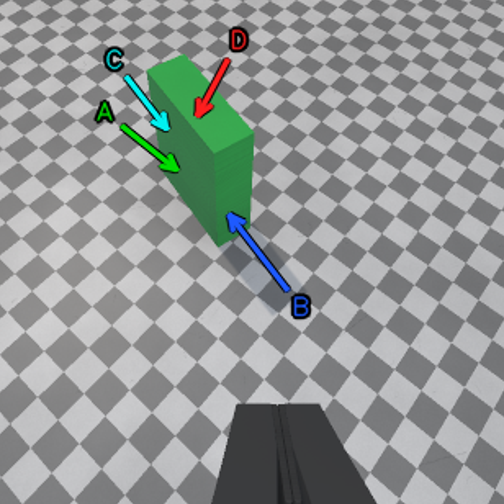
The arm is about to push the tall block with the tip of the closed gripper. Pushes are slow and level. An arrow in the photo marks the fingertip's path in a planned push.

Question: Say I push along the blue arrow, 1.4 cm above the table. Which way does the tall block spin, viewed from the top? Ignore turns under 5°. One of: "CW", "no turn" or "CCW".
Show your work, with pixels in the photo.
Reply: The push goes from [287, 289] to [230, 215].
In the photo, it goes mostly up.
The center of mass is at [201, 155]. Projected to the push's height, it's at [203, 185].
The push's line passes through the center of mass.
Pushing up, through the center of mass, slides it with almost no turn.
Answer: no turn
